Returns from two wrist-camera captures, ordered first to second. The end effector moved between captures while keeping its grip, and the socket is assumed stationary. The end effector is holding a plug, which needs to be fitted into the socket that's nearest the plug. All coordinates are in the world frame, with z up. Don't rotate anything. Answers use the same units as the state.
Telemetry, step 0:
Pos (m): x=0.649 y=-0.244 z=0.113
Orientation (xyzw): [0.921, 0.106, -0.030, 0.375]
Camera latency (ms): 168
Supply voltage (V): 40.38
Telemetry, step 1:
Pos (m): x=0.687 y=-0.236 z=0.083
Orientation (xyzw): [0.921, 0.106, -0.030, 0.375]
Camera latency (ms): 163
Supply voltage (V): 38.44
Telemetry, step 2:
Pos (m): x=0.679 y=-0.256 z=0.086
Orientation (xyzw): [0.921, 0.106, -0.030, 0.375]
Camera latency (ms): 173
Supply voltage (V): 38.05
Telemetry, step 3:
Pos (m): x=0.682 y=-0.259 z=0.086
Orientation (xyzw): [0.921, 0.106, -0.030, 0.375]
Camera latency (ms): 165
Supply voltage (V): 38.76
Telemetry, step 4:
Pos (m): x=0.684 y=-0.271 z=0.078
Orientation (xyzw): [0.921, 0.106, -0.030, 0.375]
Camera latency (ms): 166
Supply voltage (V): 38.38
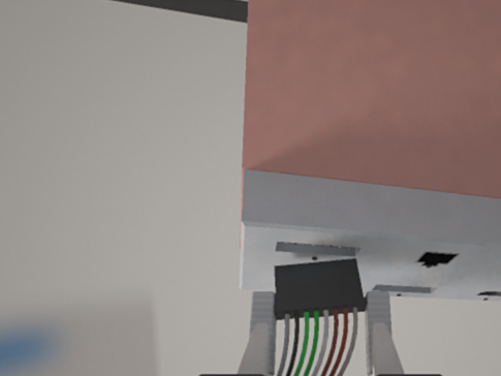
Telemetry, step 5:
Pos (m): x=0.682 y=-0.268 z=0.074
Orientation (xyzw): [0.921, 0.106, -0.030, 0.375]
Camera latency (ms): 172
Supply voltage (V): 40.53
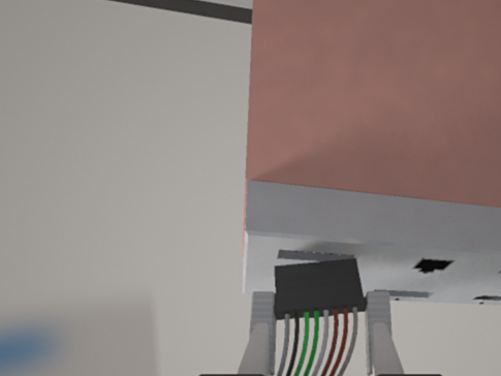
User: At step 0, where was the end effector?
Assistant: x=0.649 y=-0.244 z=0.113
